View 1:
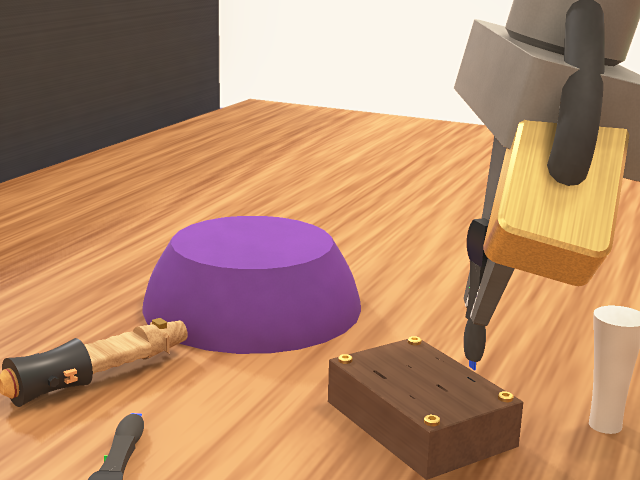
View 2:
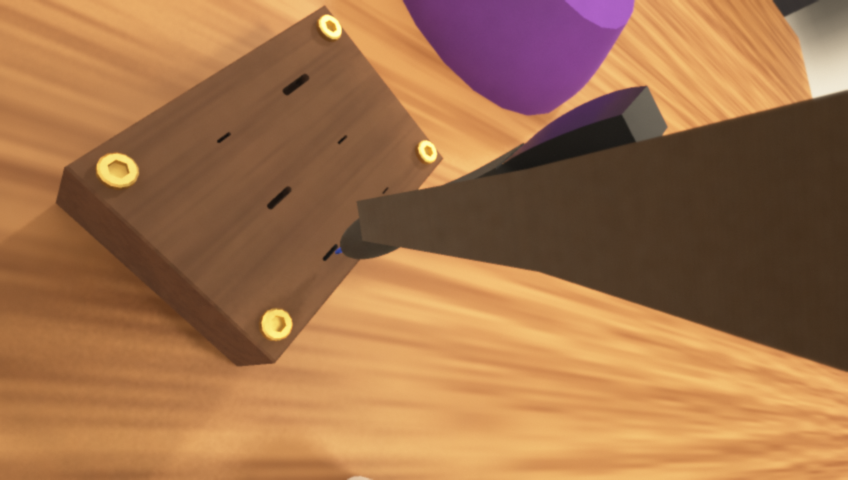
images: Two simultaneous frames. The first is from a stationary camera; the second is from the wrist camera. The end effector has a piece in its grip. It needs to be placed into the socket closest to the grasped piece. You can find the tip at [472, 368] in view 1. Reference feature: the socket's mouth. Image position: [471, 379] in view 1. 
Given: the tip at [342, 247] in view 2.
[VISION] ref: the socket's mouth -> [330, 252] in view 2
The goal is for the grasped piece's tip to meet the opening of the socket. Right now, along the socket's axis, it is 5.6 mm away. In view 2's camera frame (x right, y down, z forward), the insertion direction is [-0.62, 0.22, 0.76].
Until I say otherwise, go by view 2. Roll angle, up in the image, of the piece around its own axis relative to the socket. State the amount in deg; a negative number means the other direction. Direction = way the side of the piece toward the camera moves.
9
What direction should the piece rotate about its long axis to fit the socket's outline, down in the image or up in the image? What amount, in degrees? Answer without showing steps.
Down, 9°
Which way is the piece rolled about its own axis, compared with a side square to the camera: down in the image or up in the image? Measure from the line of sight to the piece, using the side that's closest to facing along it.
Down
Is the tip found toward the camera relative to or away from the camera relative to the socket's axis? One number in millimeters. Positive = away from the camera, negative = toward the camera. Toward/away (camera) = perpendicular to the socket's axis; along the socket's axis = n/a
0
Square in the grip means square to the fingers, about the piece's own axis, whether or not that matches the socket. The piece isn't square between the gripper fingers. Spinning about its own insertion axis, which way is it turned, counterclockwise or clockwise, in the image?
counterclockwise
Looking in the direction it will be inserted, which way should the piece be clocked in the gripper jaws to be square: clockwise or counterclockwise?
Clockwise
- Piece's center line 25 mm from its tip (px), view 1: [476, 317]
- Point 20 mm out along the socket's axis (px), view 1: [474, 339]
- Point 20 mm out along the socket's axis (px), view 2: [379, 232]
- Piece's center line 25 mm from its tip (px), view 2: [412, 218]
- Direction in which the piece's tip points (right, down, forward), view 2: [-0.62, 0.22, 0.76]
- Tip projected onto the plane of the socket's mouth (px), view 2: [330, 252]
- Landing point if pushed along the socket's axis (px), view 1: [471, 379]
